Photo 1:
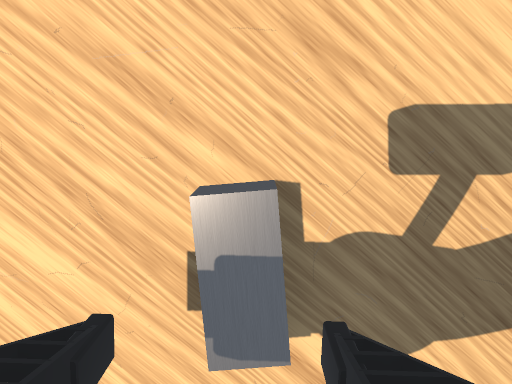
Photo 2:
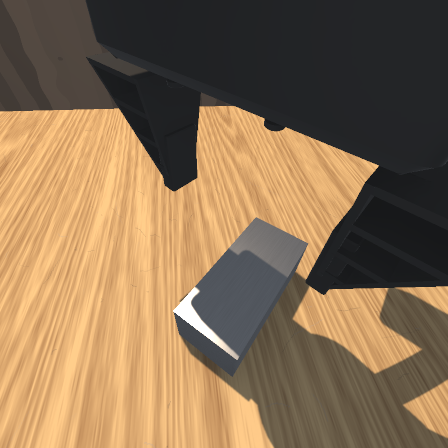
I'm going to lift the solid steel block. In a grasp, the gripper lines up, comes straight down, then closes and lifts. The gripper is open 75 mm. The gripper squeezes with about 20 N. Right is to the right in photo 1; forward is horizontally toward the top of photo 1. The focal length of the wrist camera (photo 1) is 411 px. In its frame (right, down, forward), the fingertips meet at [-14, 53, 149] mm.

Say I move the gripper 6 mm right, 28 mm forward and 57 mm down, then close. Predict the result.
It swings in the fingers, since they grip too far from its center of mass.

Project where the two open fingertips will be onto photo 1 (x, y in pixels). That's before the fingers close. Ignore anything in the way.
[164, 223] and [317, 228]
